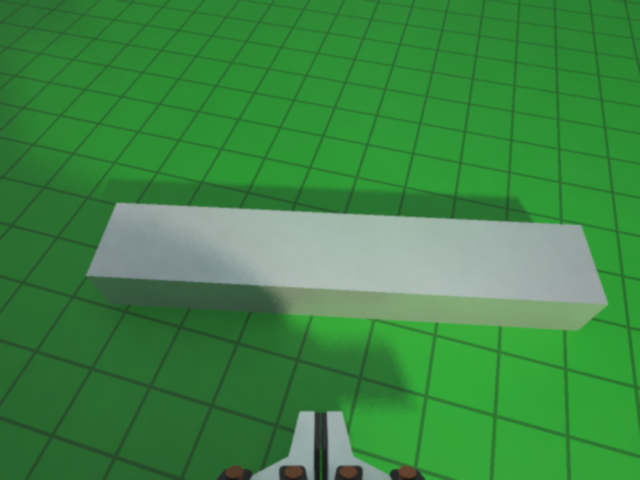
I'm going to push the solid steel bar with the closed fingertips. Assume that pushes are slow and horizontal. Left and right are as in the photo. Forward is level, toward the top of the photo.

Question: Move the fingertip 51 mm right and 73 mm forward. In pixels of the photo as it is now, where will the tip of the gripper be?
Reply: (440, 252)

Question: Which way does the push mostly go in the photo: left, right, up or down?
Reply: up

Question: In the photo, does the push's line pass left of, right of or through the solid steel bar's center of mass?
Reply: Right of it

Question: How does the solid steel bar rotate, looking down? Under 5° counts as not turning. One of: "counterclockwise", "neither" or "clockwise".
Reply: counterclockwise
